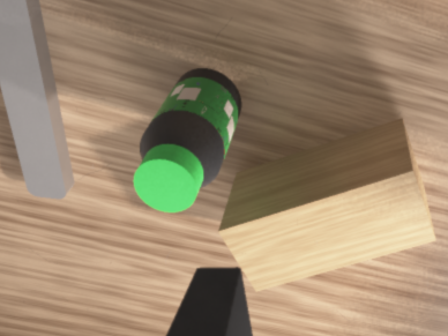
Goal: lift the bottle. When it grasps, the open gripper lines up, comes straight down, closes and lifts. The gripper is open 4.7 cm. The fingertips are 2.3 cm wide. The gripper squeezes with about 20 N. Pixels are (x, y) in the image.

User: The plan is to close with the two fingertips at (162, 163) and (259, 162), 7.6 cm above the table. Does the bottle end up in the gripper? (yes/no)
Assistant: no
